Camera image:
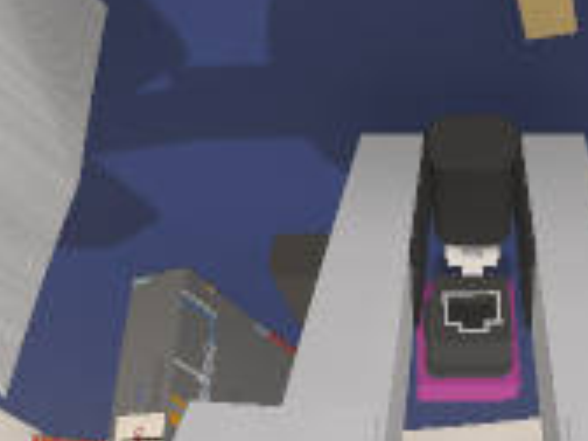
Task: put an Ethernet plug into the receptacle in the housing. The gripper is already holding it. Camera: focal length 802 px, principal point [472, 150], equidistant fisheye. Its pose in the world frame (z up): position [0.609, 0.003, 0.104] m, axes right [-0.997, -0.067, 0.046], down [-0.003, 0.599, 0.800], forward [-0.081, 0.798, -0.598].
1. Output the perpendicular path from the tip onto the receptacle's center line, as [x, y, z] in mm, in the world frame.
[-0.7, 0.0, 6.4]
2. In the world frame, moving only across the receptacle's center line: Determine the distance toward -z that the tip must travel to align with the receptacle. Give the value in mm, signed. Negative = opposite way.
-6.4
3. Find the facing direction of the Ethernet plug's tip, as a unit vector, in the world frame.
[-0.07, 1.00, -0.01]
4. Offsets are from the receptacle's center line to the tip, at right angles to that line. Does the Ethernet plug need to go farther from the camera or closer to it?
Closer to the camera, by 6.2 mm.
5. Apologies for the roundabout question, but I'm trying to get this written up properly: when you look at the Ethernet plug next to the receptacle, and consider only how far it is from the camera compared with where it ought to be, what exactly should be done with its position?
Move it closer to the camera
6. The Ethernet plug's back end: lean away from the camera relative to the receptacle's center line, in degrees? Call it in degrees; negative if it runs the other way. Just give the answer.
-1
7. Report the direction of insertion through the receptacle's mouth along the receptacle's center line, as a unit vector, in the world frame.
[0.00, 1.00, 0.00]
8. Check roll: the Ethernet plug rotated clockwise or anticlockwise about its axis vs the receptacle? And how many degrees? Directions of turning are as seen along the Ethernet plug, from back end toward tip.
3 degrees clockwise
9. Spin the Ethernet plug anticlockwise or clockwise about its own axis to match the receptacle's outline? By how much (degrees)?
3 degrees anticlockwise
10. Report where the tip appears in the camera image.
[472, 254]
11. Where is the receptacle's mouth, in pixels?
[472, 308]
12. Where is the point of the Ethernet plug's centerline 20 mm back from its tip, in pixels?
[472, 209]
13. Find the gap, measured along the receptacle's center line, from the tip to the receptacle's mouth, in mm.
15.6
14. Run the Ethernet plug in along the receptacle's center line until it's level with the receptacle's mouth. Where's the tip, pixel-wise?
[468, 285]
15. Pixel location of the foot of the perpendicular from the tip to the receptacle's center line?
[476, 278]
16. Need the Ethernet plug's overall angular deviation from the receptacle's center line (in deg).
4
